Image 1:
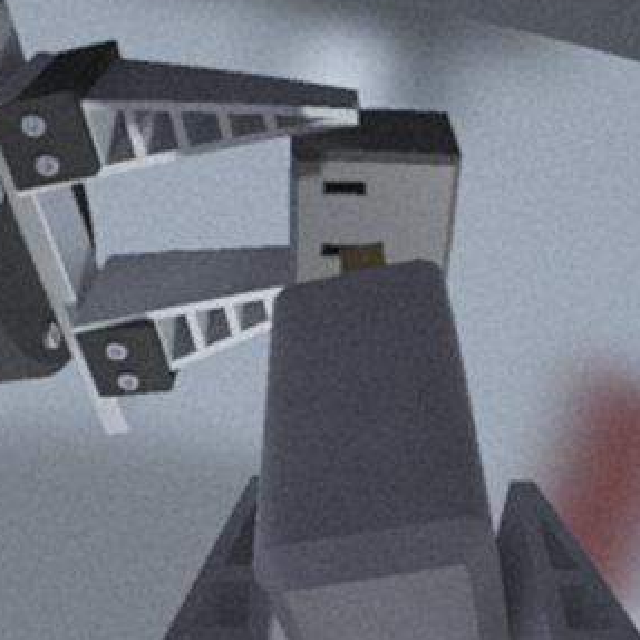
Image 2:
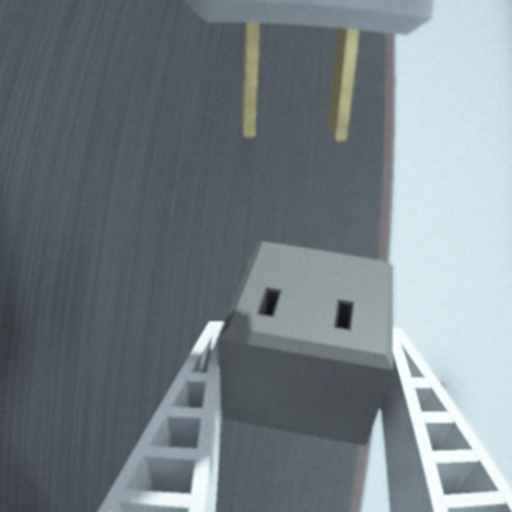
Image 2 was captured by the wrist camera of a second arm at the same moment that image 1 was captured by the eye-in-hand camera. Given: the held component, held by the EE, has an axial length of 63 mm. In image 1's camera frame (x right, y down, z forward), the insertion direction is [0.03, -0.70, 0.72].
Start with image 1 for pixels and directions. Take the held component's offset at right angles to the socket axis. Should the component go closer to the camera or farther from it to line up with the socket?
Farther

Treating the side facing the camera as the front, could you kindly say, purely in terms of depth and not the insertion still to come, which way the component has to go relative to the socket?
Toward the back

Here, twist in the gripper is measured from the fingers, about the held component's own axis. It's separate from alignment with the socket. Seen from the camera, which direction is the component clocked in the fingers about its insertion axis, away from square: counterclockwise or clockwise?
counterclockwise

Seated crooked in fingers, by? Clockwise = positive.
-15.6°

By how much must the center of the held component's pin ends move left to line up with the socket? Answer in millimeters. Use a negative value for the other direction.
4

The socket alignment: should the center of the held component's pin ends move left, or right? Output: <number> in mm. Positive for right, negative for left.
-4

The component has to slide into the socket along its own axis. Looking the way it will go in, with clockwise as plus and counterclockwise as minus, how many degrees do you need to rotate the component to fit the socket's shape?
+15.6°

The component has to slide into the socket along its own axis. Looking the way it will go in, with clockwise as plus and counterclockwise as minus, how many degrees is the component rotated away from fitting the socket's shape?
-15.6°

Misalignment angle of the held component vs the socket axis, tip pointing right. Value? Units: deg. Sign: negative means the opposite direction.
0.0
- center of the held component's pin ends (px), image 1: [371, 284]
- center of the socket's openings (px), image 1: [343, 219]
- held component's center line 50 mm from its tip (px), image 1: [391, 551]
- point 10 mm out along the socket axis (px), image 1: [344, 248]
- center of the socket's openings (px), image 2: [306, 307]
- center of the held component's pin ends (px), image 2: [292, 132]
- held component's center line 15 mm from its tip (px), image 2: [300, 30]
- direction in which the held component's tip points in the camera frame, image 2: [-0.03, 0.76, 0.65]
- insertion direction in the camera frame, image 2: [-0.03, 0.76, 0.65]
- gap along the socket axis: 29 mm
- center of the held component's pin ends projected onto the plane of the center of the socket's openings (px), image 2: [279, 291]
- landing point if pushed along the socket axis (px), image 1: [363, 194]
